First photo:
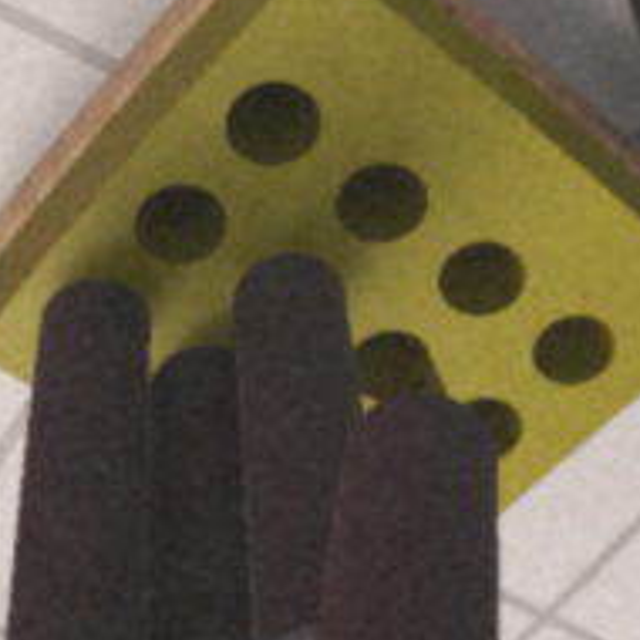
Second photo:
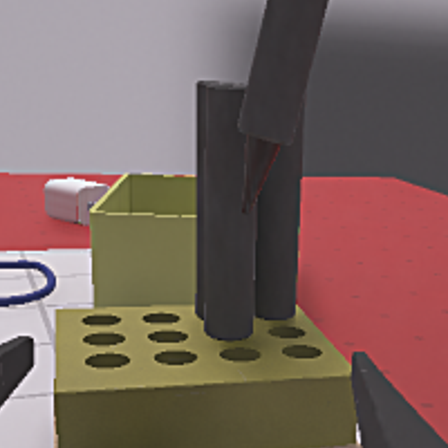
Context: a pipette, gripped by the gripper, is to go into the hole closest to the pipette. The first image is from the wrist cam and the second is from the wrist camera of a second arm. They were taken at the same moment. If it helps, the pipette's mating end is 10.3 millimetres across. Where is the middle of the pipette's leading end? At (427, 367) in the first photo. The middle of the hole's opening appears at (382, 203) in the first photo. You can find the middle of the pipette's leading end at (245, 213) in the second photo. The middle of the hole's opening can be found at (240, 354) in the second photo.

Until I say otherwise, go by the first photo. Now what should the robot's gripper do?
Swing the pipette's tail end 7° right and 10° away from the camera, pivoting on its tip. Move the pipette 1 mm left and 1 mm away from the camera. Then slide it straight in.
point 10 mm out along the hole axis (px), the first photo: (389, 237)
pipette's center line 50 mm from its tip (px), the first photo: (410, 604)
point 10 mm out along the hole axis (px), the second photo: (241, 323)
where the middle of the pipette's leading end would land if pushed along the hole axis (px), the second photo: (242, 356)
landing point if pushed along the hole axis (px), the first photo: (388, 195)

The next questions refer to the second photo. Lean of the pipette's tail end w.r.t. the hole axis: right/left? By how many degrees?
right, 12°

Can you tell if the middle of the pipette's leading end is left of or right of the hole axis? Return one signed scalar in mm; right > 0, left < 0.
1
